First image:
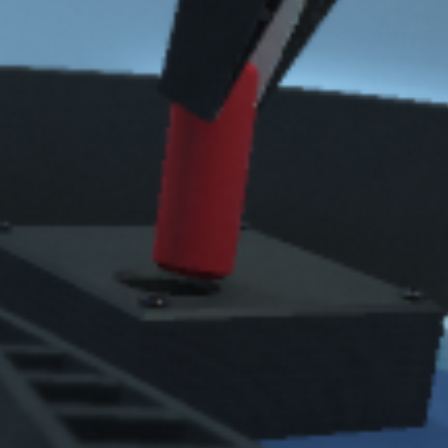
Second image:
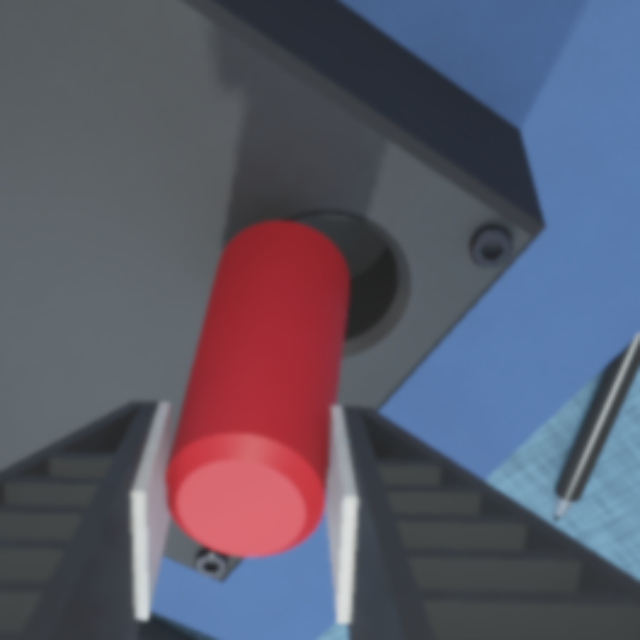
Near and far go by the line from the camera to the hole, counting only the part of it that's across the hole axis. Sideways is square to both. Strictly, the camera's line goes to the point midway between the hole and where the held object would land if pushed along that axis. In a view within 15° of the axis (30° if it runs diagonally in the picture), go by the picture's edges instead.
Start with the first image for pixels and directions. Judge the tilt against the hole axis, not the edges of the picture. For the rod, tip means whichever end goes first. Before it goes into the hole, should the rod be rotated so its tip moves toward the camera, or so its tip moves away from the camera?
It should be rotated so its tip moves away from the camera.
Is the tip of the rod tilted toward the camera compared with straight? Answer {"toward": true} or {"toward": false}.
{"toward": true}
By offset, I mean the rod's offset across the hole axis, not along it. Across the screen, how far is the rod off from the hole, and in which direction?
5 mm to the right
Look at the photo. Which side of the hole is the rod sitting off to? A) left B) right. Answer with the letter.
B
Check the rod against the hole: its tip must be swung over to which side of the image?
Right
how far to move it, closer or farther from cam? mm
closer, 4 mm
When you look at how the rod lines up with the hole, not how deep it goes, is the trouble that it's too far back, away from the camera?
Yes
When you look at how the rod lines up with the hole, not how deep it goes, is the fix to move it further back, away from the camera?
No
